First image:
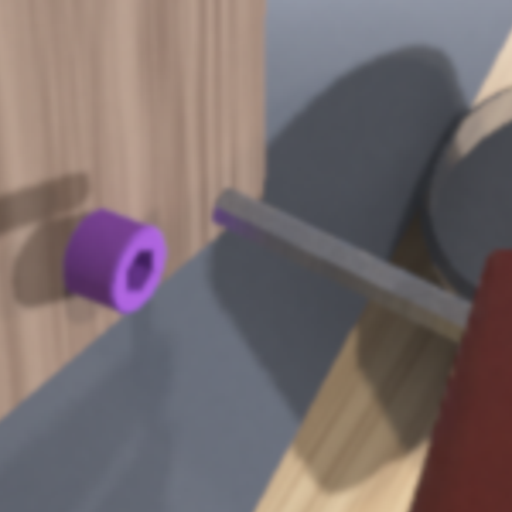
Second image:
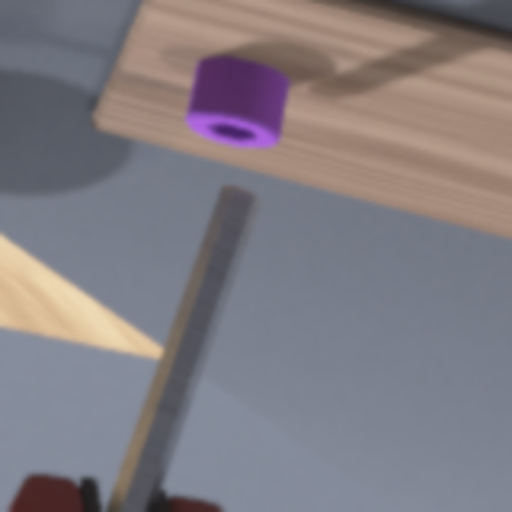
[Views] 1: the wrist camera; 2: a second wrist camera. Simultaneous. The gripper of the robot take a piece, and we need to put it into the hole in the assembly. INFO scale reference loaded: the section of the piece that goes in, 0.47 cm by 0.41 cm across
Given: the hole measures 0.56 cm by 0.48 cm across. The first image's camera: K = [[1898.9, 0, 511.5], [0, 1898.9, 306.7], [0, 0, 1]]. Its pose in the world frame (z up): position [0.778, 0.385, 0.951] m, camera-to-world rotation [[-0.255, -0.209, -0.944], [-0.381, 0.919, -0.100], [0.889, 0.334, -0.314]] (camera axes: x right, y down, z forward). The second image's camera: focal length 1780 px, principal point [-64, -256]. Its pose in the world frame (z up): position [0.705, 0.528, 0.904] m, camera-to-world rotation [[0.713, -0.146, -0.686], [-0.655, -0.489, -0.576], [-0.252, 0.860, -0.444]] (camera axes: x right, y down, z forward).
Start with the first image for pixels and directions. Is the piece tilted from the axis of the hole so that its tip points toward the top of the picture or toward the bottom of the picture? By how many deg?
5° up
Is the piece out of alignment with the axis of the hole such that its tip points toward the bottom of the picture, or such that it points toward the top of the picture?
Up
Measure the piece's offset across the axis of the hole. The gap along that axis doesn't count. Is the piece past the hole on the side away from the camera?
Yes
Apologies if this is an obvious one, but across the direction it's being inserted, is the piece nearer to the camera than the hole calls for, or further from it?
further
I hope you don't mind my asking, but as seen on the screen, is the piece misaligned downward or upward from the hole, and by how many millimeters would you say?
Upward, 10.3 mm
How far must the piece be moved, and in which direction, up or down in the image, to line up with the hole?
10.3 mm down
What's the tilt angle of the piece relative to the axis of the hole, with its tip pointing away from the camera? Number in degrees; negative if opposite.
-8
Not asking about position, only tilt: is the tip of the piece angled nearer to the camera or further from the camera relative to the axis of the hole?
Nearer
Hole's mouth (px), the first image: [140, 271]
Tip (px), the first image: [220, 203]
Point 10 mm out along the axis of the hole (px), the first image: [215, 301]
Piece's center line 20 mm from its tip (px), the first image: [373, 278]
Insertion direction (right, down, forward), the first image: [-0.89, -0.33, 0.31]
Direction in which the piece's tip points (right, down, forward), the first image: [-0.88, -0.43, 0.19]
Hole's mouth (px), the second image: [231, 132]
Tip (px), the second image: [242, 192]
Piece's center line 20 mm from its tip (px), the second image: [181, 364]
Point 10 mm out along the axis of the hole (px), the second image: [215, 223]
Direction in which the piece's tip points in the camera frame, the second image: [0.40, -0.83, 0.39]
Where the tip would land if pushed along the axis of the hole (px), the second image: [247, 166]
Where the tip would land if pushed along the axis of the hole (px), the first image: [197, 195]
